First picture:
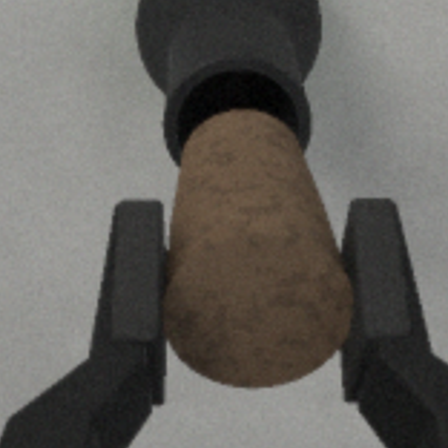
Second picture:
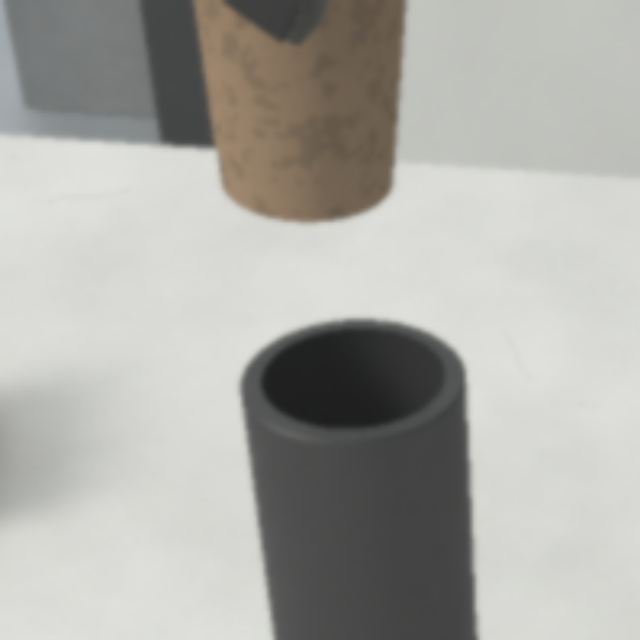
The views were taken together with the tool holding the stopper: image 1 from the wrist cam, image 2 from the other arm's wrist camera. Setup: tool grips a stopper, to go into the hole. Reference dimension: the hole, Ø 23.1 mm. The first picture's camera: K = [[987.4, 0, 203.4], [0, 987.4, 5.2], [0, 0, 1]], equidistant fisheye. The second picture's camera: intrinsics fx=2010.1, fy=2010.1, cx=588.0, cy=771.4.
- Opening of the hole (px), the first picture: (237, 127)
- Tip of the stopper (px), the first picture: (242, 165)
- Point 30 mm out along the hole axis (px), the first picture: (243, 194)
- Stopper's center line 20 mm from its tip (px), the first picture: (248, 227)
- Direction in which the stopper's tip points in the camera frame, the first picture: [-0.01, -0.30, 0.95]
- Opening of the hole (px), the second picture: (353, 377)
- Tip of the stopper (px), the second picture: (307, 179)
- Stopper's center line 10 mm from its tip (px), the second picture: (304, 98)
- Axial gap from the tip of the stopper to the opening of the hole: 26.3 mm
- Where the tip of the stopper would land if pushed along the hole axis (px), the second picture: (326, 373)
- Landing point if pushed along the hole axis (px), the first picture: (236, 110)
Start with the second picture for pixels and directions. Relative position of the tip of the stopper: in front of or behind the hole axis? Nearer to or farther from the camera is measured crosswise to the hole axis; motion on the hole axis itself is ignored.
Behind
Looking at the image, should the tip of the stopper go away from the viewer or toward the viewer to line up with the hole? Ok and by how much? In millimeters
Toward, 1.3 mm
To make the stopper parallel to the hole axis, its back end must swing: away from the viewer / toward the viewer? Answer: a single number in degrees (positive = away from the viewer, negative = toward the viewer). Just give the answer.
0.6
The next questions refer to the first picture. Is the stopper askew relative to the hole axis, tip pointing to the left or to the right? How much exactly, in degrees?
Left, 0.5 degrees
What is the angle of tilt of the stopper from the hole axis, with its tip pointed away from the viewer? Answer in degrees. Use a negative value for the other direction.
-3.3
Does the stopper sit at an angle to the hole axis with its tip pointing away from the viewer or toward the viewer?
Toward
